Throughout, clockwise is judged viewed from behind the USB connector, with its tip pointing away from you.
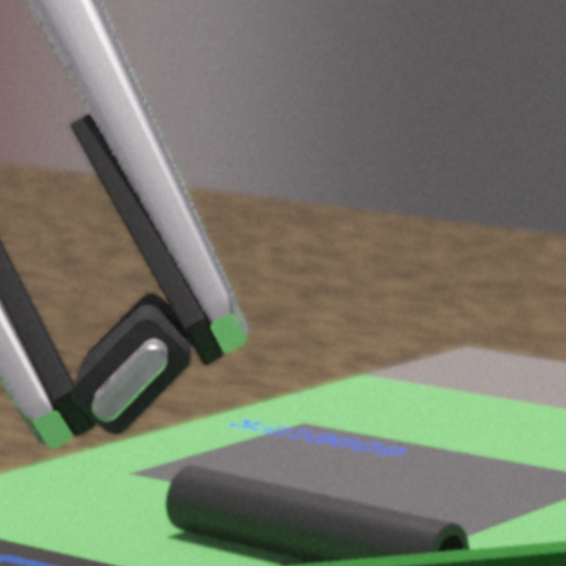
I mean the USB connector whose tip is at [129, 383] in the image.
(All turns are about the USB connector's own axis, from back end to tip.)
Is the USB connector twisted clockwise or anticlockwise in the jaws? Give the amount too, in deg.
17 degrees clockwise
